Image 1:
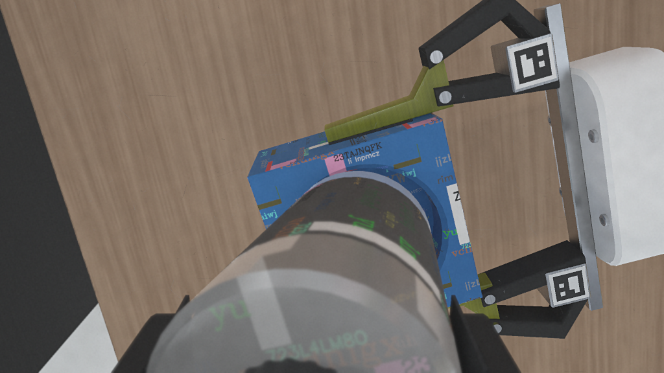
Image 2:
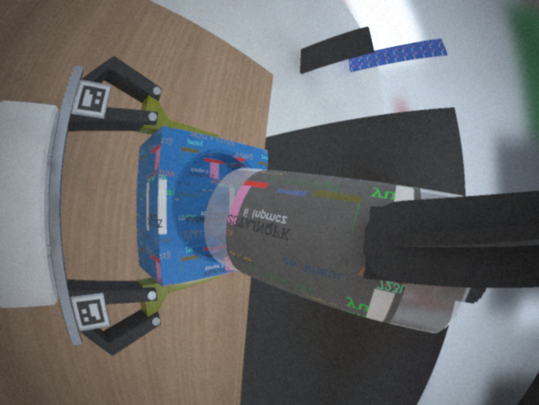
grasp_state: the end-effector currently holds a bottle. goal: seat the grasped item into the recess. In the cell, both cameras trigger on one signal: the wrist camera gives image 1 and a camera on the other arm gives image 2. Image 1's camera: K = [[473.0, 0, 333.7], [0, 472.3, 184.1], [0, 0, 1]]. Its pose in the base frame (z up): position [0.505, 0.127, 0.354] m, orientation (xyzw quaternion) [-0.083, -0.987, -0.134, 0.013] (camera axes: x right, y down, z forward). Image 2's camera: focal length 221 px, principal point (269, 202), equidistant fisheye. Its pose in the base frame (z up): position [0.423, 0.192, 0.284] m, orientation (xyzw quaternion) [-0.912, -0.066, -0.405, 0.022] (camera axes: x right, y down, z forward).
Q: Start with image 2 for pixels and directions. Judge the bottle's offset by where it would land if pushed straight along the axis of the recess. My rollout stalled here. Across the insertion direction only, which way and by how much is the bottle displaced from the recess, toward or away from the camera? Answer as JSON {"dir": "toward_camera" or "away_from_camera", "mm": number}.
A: {"dir": "away_from_camera", "mm": 3.3}
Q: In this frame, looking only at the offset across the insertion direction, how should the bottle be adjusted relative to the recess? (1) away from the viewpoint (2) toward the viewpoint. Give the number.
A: 2
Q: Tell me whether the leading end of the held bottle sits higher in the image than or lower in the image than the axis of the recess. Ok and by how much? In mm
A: 6.2 mm lower
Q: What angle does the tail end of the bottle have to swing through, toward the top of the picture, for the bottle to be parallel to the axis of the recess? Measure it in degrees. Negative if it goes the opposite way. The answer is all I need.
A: 9.0
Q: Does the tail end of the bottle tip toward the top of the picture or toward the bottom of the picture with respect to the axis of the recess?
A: down
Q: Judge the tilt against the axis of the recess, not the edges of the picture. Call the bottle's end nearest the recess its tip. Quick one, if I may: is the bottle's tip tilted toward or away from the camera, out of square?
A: Toward
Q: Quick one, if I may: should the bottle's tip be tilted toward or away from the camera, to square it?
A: Away
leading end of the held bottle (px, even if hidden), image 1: (358, 240)
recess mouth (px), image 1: (368, 243)
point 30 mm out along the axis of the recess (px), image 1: (379, 280)
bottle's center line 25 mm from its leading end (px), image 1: (351, 264)
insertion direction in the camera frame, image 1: [-0.05, -0.28, 0.96]
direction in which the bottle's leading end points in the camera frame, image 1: [0.14, -0.17, 0.97]
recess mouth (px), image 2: (224, 205)
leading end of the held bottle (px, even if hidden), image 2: (239, 217)
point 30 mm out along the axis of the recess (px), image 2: (263, 205)
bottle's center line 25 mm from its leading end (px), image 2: (280, 227)
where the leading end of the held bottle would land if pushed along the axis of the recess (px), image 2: (228, 216)
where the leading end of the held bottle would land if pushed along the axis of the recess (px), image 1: (355, 231)
